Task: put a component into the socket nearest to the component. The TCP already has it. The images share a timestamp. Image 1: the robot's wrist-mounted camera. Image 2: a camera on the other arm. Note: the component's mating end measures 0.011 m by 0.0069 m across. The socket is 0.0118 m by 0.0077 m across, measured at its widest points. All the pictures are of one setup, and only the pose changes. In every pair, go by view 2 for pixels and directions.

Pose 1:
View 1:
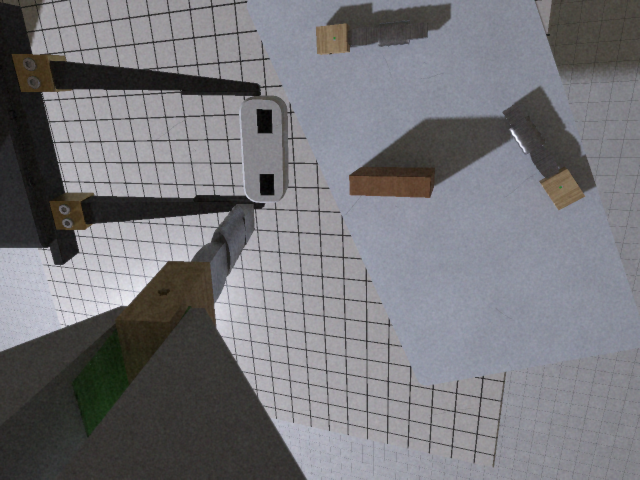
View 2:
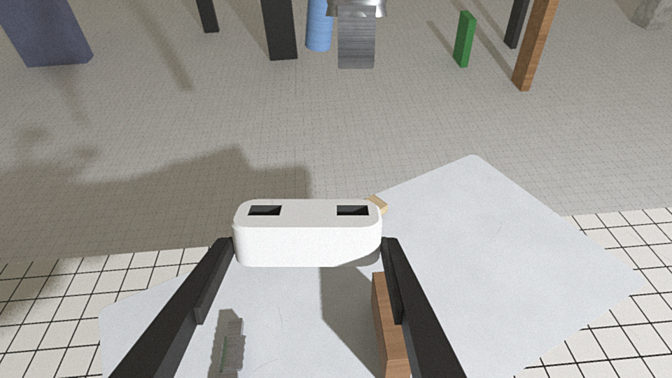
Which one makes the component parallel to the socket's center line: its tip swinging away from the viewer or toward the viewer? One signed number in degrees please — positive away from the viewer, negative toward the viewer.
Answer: 0

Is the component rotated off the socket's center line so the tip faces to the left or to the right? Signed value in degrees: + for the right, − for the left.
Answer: 0

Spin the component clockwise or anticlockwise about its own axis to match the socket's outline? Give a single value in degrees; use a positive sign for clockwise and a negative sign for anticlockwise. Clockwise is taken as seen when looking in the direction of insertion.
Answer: 0

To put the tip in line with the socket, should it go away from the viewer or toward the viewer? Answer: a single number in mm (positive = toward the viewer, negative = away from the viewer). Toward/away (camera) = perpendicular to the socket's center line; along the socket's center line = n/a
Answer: -0.1

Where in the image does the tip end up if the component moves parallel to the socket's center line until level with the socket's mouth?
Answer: (352, 210)

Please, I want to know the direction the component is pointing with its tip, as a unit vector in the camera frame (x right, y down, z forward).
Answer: [0.00, 0.89, 0.45]

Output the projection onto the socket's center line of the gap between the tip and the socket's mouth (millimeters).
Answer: 51.4 mm

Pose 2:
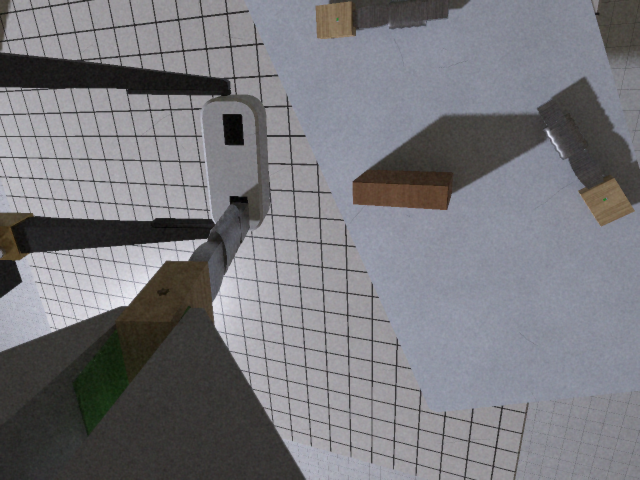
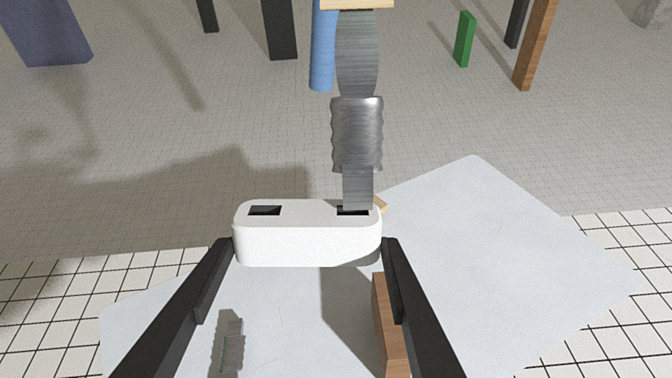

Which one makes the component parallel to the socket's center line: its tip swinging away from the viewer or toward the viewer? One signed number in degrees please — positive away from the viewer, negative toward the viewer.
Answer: 3

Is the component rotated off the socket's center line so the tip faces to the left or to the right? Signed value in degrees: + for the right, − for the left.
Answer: 2

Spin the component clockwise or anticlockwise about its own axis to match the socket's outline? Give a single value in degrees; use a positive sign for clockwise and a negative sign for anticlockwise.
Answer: 0

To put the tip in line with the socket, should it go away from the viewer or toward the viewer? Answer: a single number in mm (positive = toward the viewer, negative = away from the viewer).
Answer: 1.0

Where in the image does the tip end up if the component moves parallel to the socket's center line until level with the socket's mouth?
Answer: (357, 208)

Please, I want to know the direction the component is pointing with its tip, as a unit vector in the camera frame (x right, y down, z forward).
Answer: [0.03, 0.92, 0.40]

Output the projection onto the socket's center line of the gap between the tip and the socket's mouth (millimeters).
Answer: 1.1 mm
